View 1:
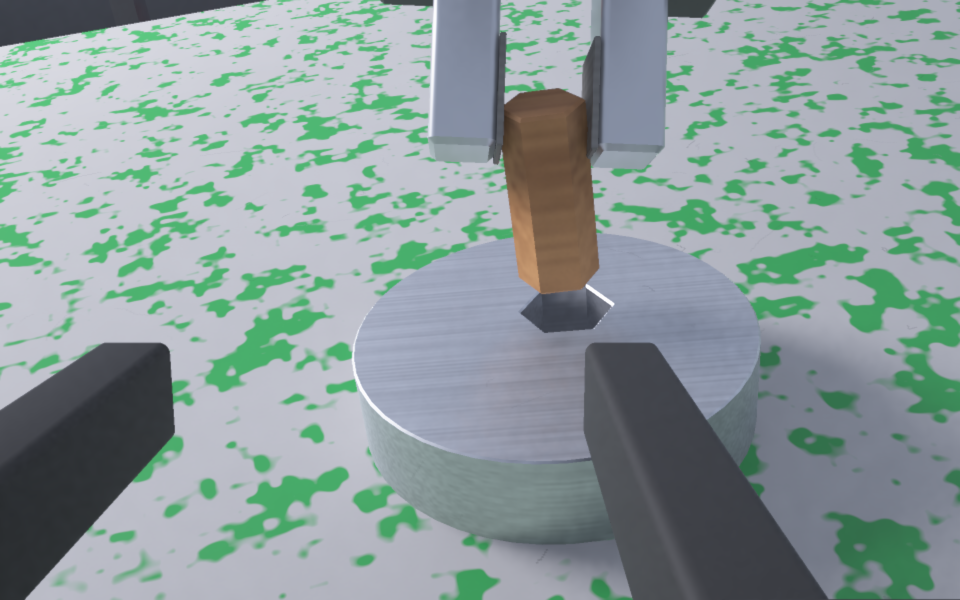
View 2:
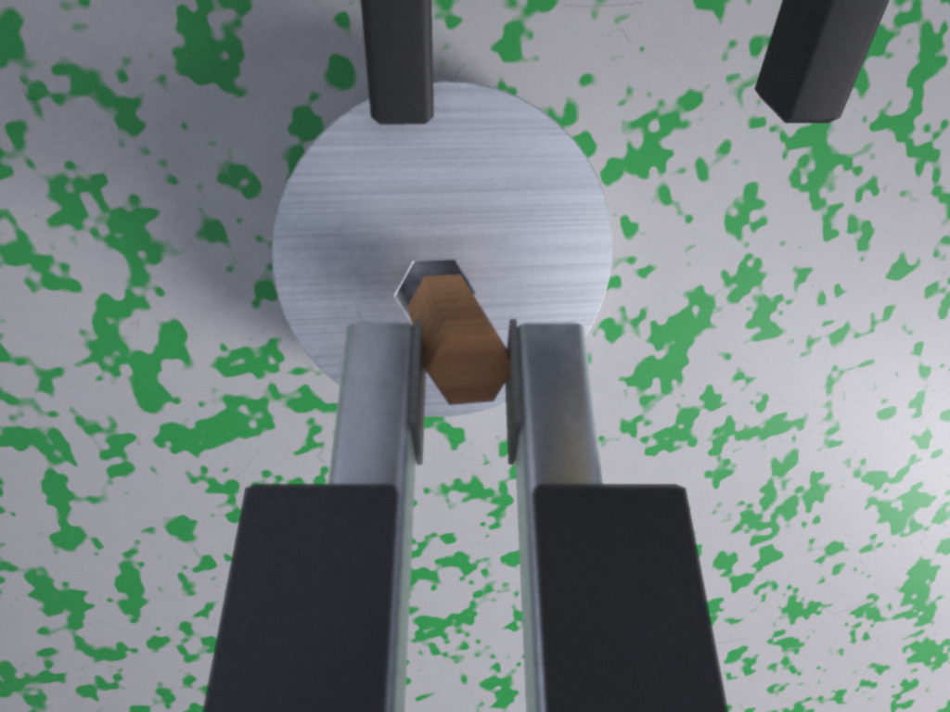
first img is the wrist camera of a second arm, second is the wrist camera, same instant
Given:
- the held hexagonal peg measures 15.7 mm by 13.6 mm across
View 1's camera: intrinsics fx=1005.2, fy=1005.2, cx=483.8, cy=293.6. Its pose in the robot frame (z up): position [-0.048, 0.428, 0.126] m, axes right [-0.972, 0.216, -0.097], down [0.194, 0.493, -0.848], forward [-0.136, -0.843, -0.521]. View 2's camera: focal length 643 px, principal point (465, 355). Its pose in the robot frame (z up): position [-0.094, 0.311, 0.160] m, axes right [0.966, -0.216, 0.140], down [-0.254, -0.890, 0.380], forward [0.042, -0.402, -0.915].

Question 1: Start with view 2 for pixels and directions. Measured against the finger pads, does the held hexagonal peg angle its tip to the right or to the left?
left
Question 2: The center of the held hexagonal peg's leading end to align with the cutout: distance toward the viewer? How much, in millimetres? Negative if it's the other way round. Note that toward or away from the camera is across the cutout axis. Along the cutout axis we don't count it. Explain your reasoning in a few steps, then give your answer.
View 2: tip at (442, 304), cutout at (435, 294)
View 1: tip at (559, 275), cutout at (566, 307)
Let g be the gap along the axis, d the offset away from view 2's camera, and s the offset to the right in view 2
s ≈ 0.9 mm
In view 2 it looks 2.6 mm out along the axis: 0.31 g + 0.95 d - 0.01 s = 2.6
In view 1 it looks 6.4 mm out along the axis: 0.84 g + 0.51 d - 0.18 s = 6.4
Solving: g = 7.7 mm, d = 0.2 mm
=> +0.2
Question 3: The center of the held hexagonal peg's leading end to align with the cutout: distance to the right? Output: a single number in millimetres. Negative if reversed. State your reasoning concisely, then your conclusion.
Tip at (442, 304), cutout at (435, 294)
Gap along the axis ≈ 7.6 mm
Pushed straight in, it lands at (439, 294)
Its miss has a component of 3.7 px to the right
Scale that way ≈ 4.33 px/mm
Offset = 3.7 / 4.33 = 0.9 mm
=> -0.9
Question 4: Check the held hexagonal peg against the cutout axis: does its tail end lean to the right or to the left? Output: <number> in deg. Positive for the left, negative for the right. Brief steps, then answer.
Tip at (442, 304)
30 mm back along its center line: (466, 356)
If it were straight, that would be at (460, 356)
The difference has a component of 5.5 px to the right
At about 5.63 px/mm, that's 5.5 / 5.63 = 1.0 mm
Its tail end leans asin(1.0 / 30) = 2° that way, so its tip points to the left
=> -2
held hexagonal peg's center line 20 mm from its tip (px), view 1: (549, 182)
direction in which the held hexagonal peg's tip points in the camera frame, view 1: [0.13, 0.85, 0.52]
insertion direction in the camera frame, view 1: [0.10, 0.85, 0.52]
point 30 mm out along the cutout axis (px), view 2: (450, 341)
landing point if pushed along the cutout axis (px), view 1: (561, 308)
